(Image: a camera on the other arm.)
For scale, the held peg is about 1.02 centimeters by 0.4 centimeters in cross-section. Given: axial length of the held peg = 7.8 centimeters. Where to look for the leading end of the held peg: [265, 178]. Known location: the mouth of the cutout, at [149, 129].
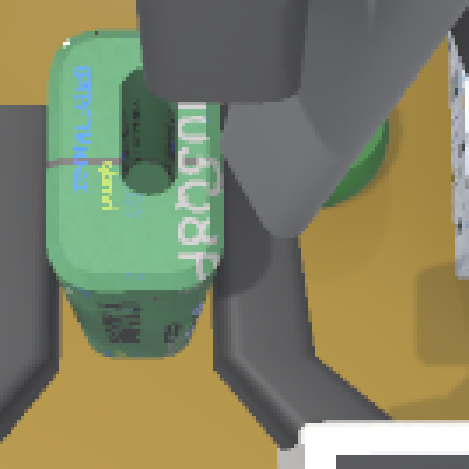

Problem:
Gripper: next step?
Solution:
Roll the held peg 28 degrees clockwise, as seen from its rear end. Move the held peg 9.9 mm left and 2.9 mm away from the camera. Then slide it straight in.
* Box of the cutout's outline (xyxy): [119, 67, 178, 194]
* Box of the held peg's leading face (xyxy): [221, 121, 309, 237]
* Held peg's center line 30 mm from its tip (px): [323, 49]
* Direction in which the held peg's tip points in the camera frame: [0.00, 0.31, 0.95]
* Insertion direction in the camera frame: [0.01, 0.31, 0.95]
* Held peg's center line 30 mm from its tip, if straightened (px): [320, 45]
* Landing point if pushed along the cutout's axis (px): [261, 187]
